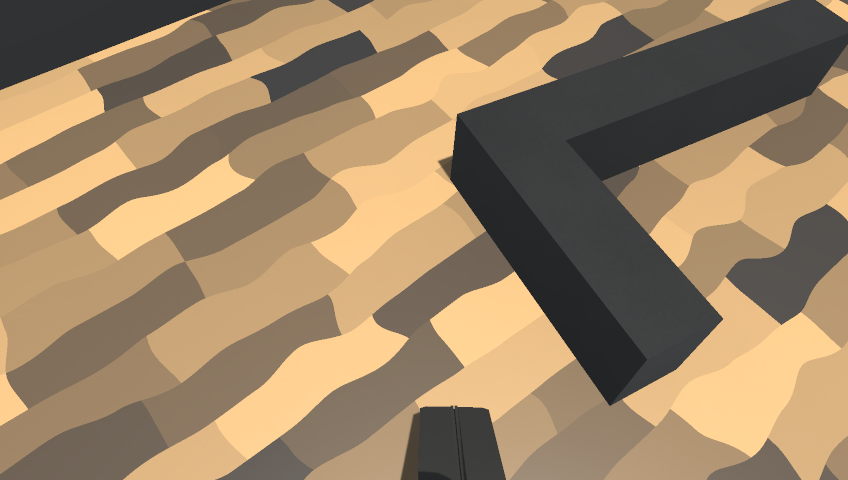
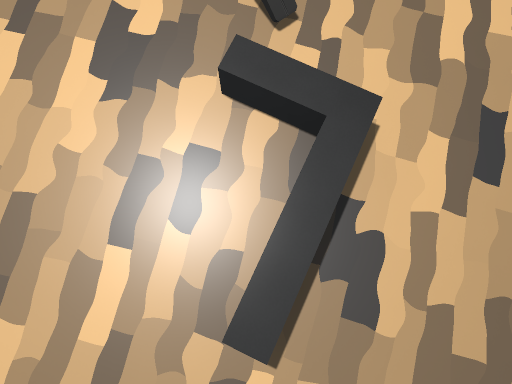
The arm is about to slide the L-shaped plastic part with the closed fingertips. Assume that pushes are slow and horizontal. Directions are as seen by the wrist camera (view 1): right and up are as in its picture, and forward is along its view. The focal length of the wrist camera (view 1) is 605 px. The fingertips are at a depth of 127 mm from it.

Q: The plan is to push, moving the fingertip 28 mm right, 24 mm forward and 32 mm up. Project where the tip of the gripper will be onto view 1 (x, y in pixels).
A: [561, 258]

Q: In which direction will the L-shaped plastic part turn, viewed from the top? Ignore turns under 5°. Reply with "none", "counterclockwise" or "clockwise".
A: none

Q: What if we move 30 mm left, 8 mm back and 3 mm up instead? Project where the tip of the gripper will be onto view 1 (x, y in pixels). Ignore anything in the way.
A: [302, 411]
